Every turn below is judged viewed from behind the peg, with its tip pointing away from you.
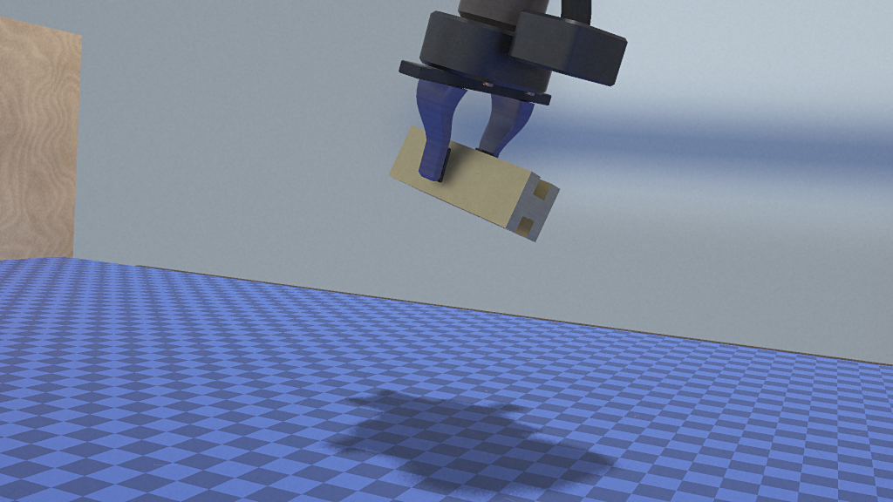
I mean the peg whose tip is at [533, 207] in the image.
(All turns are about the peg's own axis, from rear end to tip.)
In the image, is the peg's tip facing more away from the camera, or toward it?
Toward
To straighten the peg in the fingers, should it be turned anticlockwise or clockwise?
Clockwise
